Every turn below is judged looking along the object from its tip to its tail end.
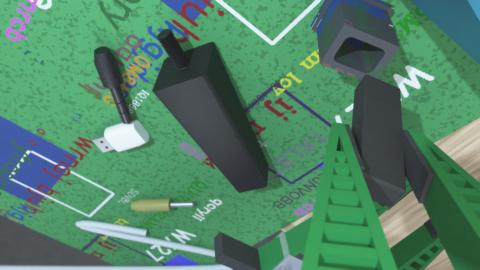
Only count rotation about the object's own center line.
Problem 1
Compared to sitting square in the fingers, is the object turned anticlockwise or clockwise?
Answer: Anticlockwise

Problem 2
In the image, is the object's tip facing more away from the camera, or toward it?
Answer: Away

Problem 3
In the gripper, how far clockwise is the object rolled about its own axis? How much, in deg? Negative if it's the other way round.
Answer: -15
